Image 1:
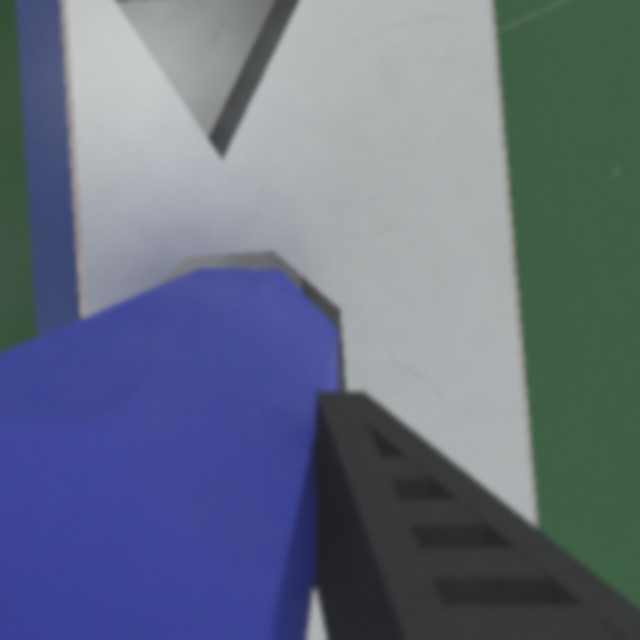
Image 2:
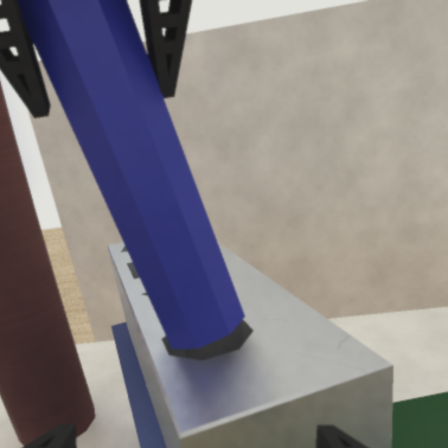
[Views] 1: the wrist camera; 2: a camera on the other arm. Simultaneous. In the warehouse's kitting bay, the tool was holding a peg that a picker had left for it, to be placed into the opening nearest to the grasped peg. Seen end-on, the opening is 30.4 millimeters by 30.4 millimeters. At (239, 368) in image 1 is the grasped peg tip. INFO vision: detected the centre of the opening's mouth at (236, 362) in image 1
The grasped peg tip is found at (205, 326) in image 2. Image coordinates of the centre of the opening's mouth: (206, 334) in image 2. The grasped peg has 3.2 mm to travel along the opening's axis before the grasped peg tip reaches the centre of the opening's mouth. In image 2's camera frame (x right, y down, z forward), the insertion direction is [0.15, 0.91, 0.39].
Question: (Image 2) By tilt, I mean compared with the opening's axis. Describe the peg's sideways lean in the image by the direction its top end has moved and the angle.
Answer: Left, 11.6°
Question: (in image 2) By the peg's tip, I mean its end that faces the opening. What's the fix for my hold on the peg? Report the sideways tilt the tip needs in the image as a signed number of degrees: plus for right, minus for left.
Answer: -11.6°
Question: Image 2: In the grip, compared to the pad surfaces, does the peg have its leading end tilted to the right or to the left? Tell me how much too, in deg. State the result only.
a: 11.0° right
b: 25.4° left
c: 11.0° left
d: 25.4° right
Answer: a
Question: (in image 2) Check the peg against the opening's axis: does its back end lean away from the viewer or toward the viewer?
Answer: Away
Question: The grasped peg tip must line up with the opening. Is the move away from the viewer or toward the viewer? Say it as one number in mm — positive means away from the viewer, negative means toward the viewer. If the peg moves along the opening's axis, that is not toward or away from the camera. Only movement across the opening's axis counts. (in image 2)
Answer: 0.0
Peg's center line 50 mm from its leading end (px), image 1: (189, 434)
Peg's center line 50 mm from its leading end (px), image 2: (148, 188)
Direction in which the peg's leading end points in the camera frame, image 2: [0.35, 0.88, 0.33]
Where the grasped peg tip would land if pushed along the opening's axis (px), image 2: (207, 334)
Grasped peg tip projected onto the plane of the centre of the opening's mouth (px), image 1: (237, 362)
